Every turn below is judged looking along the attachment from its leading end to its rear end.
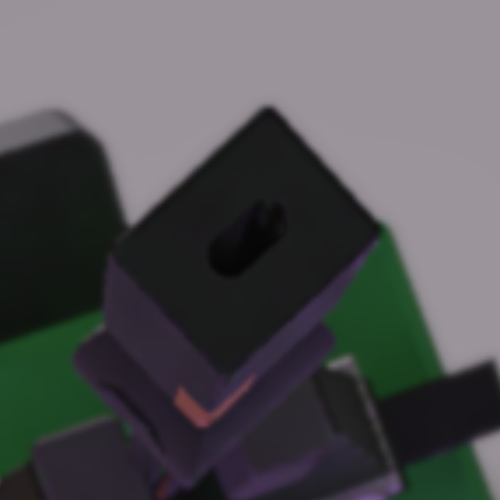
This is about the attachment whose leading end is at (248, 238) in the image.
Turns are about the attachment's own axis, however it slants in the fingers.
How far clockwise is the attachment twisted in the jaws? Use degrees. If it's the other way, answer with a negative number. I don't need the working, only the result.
-23
